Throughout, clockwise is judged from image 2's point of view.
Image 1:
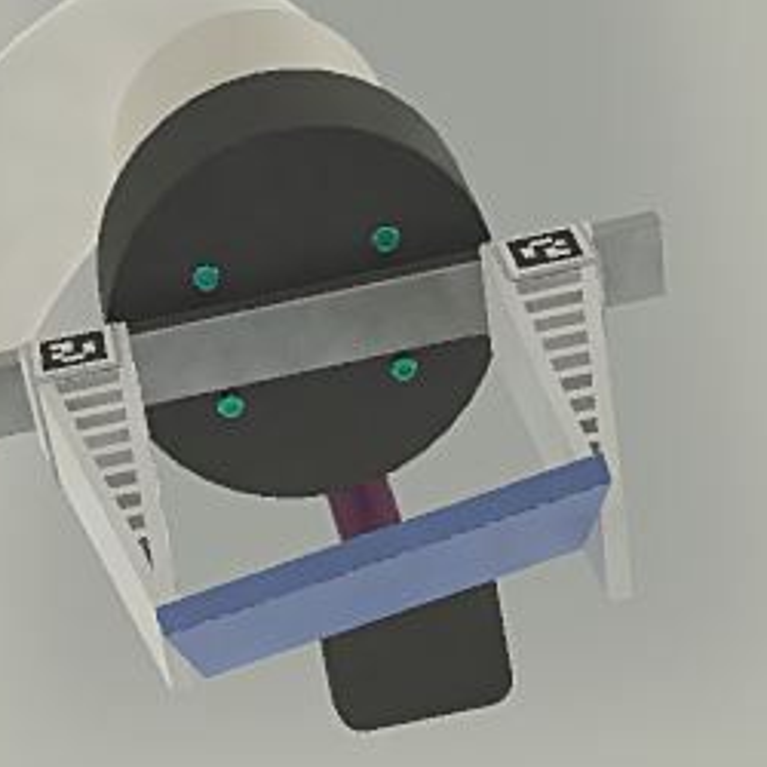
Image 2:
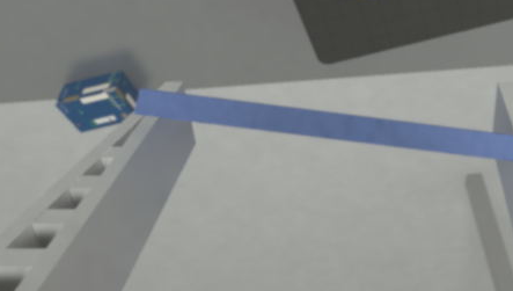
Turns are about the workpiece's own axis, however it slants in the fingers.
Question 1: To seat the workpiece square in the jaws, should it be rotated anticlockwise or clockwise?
Anticlockwise

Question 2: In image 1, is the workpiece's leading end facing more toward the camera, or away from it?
Toward

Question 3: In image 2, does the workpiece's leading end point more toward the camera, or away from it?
Away

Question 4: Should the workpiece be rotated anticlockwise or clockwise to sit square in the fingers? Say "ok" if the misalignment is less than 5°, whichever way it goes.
Anticlockwise
